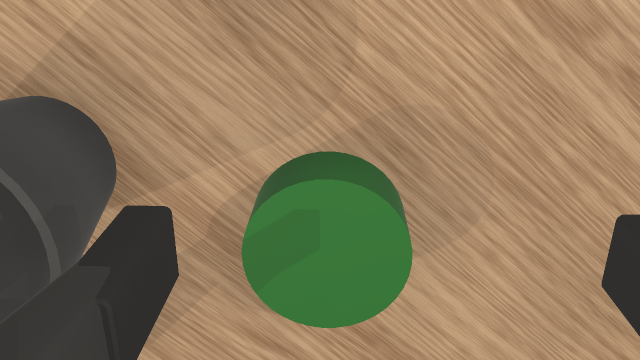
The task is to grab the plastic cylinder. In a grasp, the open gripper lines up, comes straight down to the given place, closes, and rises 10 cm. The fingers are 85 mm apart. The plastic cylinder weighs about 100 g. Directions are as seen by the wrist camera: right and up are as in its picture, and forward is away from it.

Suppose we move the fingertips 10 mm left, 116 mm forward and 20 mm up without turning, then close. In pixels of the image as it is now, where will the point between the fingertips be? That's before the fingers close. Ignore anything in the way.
[327, 163]

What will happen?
It slips out as the fingers close.

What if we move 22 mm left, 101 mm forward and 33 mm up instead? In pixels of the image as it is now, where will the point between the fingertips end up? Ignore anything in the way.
[298, 128]

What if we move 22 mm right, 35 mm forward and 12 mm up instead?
[455, 185]

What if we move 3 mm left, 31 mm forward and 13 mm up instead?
[362, 180]

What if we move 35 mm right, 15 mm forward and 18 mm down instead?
[537, 317]

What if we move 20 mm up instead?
[388, 147]
